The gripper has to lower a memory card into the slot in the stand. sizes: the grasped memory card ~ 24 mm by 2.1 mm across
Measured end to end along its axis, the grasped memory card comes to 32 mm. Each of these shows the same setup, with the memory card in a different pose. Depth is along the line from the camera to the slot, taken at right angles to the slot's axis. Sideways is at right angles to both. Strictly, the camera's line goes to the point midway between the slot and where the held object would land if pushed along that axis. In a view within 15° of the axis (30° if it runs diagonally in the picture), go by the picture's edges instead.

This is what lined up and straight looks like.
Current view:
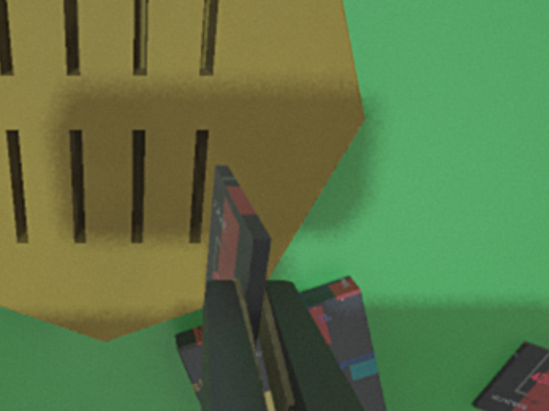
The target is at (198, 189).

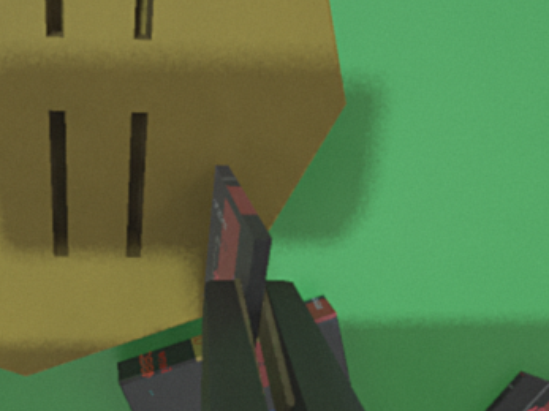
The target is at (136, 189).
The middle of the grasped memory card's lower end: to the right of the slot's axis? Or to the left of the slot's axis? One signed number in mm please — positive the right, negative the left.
10

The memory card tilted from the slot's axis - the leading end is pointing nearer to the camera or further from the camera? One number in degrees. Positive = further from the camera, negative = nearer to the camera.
1

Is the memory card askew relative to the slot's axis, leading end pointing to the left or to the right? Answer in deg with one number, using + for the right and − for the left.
2

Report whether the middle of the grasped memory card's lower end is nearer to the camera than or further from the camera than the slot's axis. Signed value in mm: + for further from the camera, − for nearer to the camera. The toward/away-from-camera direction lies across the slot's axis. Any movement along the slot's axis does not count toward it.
12

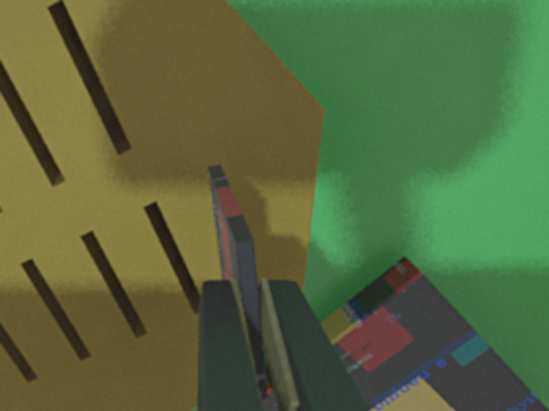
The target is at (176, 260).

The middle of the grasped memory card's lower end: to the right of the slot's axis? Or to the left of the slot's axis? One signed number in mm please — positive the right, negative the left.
9

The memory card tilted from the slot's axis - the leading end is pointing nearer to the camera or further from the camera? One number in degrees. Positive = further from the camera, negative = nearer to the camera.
0

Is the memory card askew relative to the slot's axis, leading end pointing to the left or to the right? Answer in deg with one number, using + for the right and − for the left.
2

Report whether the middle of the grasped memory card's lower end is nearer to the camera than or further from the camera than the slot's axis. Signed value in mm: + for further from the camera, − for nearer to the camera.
-5

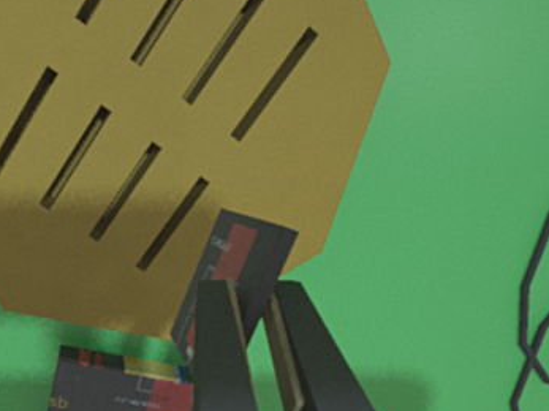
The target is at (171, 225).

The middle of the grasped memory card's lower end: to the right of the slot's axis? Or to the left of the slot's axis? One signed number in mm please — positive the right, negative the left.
1

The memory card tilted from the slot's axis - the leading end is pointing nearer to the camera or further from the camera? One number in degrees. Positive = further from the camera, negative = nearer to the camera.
7

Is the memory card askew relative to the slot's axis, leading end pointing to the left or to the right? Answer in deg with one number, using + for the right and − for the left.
-6

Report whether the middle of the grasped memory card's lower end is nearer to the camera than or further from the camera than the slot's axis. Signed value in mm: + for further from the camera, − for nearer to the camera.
2

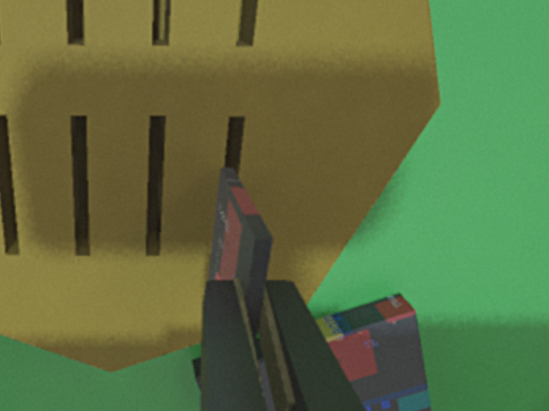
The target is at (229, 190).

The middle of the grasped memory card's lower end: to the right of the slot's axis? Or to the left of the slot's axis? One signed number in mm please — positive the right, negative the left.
-5

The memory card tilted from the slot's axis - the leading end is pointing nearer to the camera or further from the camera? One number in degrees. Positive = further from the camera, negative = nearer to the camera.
1

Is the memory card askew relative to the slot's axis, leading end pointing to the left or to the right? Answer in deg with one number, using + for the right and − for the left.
1

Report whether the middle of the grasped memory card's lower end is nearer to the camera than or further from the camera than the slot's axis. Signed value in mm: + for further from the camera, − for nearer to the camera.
6

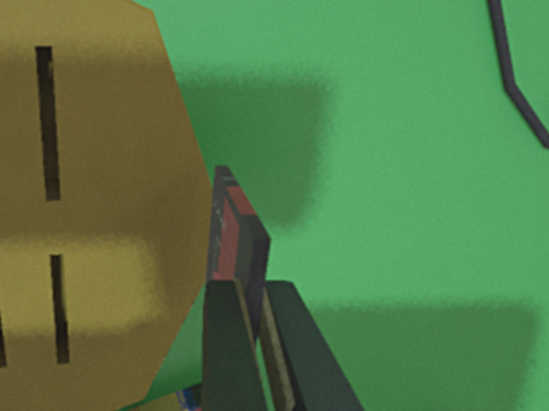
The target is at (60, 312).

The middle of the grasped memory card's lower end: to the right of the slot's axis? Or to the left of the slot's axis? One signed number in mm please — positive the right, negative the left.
31

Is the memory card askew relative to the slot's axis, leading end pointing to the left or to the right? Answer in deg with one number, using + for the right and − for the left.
6

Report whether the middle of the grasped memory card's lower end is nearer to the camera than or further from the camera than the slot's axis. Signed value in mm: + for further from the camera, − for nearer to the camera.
-10

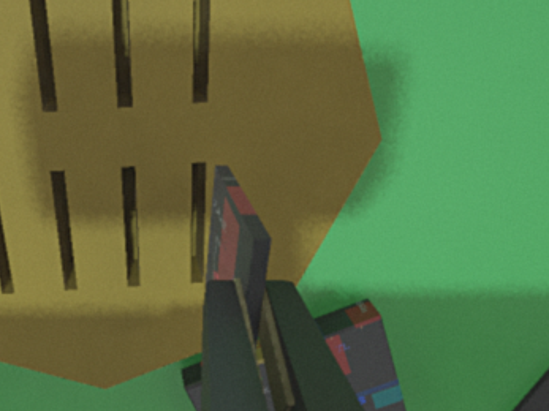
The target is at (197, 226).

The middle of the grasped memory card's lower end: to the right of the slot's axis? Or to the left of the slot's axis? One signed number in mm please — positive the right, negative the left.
2

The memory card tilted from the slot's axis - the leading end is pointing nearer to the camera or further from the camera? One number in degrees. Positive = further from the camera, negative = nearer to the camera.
2

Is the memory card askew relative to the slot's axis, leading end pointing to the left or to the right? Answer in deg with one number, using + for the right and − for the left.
0

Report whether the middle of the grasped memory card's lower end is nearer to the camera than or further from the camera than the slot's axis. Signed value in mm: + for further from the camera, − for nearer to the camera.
-2

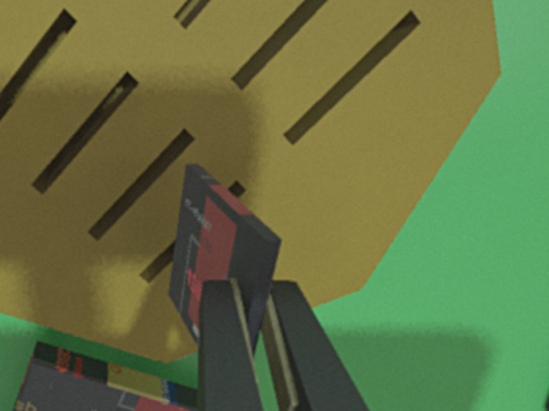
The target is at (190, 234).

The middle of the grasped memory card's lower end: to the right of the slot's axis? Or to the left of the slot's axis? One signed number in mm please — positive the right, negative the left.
-1

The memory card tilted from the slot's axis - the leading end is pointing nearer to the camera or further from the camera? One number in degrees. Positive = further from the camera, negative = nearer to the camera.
-4

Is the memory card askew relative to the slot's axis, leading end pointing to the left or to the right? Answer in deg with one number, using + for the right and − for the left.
-11

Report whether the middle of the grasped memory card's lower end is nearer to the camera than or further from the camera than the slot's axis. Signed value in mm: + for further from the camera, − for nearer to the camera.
-2
